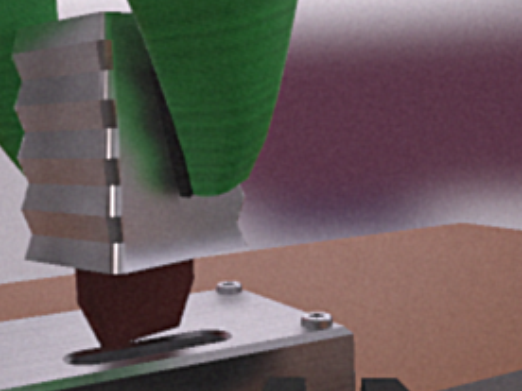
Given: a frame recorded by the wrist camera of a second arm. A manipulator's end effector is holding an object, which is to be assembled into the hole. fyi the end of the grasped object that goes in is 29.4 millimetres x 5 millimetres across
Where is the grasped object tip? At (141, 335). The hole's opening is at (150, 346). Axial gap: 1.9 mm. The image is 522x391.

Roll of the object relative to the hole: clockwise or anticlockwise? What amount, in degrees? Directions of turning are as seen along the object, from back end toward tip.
anticlockwise, 20°

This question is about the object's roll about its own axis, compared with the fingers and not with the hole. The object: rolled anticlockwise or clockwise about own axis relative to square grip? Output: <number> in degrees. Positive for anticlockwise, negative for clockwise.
-7

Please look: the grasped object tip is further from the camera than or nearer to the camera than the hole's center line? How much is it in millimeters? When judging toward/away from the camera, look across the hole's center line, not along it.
further, 1.6 mm

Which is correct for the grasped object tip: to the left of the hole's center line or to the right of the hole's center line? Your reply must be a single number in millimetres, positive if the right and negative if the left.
-1.7

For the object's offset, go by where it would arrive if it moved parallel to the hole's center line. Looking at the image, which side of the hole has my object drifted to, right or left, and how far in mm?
Left, 1.7 mm
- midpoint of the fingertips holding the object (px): (135, 186)
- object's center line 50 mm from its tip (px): (127, 86)
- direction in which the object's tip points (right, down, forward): [0.05, 1.00, 0.08]
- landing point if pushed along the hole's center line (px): (141, 344)
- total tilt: 0°
